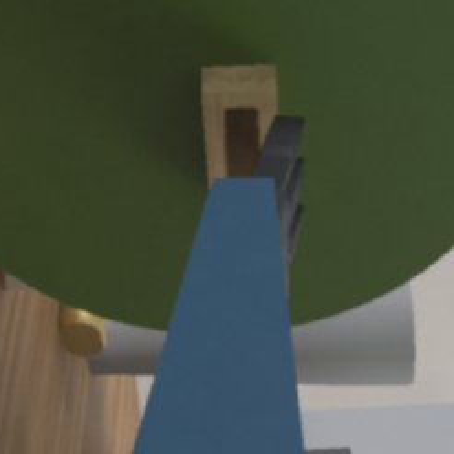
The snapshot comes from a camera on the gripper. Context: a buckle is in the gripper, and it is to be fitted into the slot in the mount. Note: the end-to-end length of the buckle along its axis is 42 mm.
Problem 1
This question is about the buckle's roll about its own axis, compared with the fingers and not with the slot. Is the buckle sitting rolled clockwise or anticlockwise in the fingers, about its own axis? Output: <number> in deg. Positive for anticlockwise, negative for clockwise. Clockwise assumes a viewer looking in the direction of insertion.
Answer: 1
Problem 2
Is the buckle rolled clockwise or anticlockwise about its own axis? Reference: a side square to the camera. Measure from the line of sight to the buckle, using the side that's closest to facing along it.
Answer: anticlockwise
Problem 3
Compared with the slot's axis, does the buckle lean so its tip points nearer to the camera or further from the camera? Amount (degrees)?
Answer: further, 12 degrees
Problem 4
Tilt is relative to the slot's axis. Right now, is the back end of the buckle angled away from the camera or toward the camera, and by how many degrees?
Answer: Toward the camera, 12 degrees
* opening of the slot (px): (243, 157)
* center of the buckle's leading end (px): (289, 165)
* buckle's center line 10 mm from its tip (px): (277, 202)
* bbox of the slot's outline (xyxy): [222, 106, 262, 205]
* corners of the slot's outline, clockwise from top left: (222, 108), (258, 106), (262, 203), (228, 205)
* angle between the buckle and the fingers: 16 degrees
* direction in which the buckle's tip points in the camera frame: [0.13, -0.47, 0.87]
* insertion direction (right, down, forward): [-0.07, -0.64, 0.76]
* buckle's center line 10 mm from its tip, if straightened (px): (293, 215)
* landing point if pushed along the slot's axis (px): (288, 156)
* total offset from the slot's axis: 6.3 mm
